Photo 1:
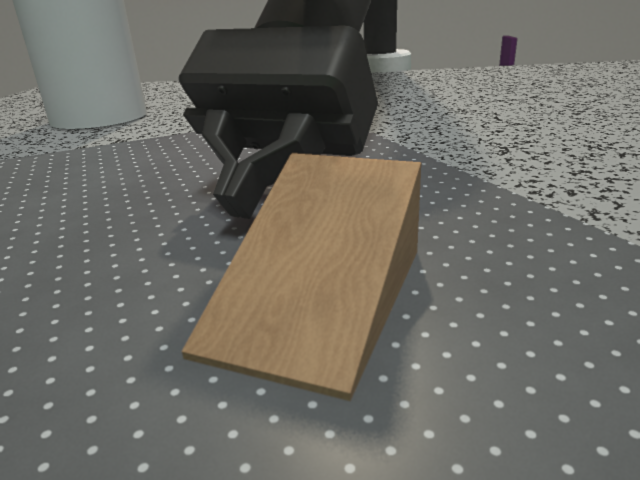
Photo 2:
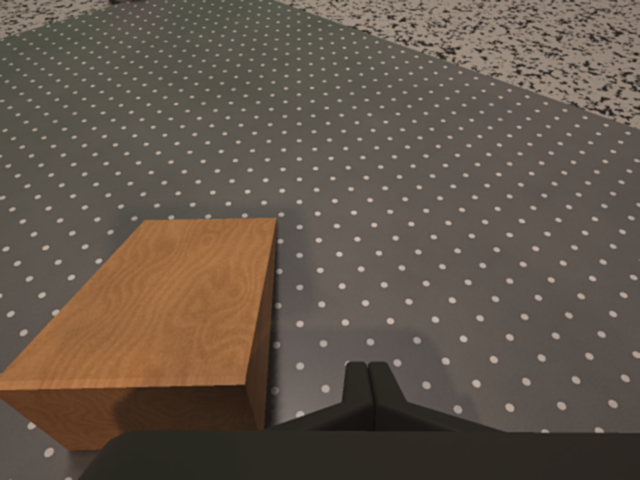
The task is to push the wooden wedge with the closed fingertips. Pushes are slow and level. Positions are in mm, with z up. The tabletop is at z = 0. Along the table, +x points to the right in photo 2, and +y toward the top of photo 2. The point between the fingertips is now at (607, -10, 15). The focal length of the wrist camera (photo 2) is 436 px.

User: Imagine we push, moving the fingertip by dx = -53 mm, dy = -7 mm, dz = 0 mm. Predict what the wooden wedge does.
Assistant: It slides, and turns clockwise by about 25° (seen from above).

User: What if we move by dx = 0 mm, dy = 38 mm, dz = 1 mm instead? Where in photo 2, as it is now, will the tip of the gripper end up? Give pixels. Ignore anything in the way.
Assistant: (358, 280)
